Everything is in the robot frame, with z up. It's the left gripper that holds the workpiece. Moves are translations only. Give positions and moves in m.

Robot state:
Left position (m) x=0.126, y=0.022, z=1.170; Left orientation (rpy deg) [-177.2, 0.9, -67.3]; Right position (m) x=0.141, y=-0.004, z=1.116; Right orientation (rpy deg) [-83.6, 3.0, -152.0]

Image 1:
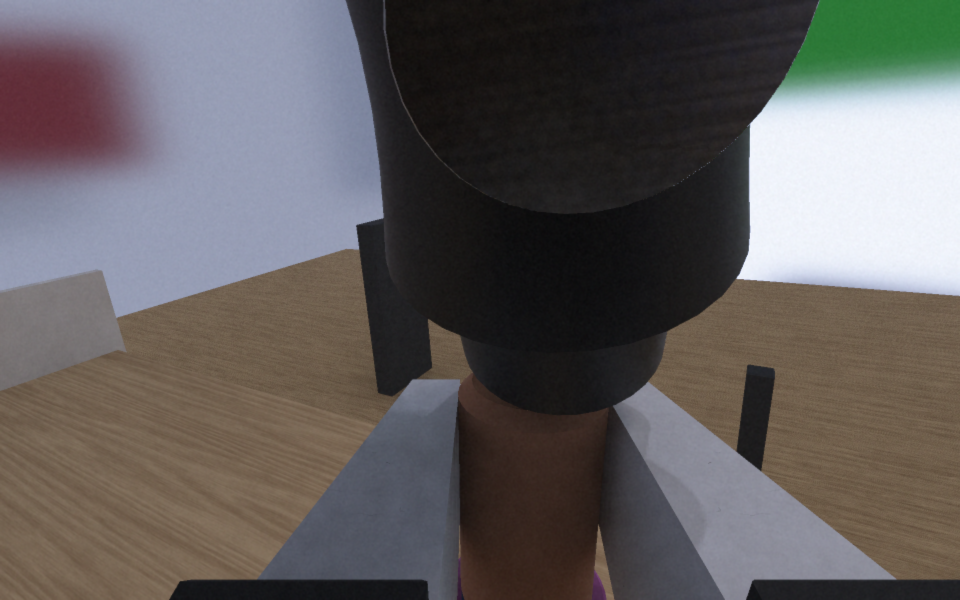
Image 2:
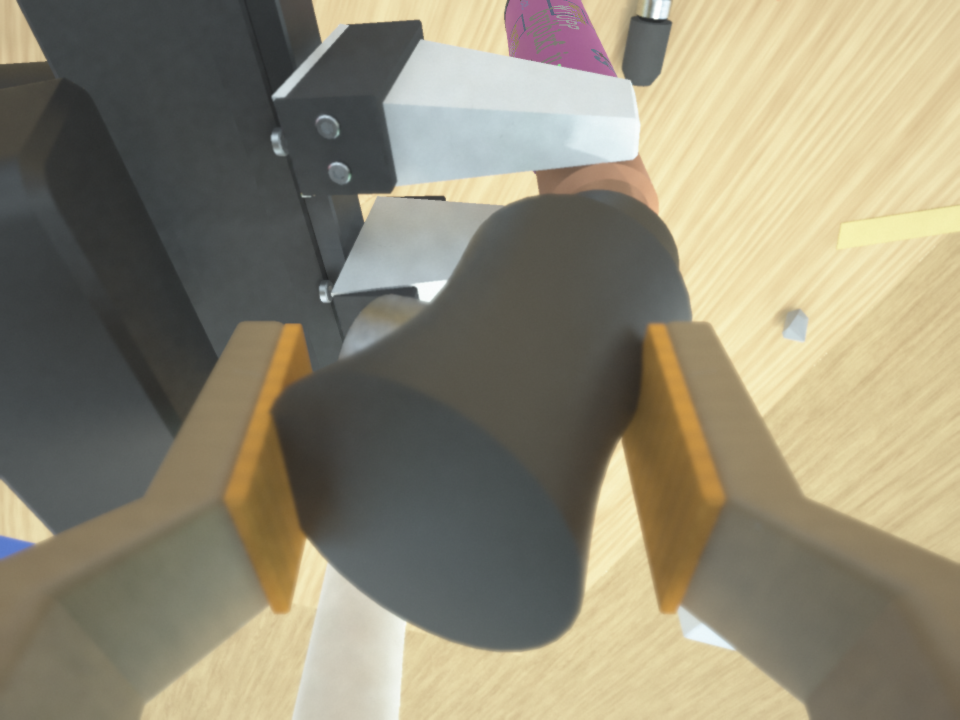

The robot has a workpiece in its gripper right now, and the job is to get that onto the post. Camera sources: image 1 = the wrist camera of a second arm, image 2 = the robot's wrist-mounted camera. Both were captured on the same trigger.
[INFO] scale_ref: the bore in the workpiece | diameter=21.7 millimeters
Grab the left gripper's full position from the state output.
x=0.126, y=0.022, z=1.170
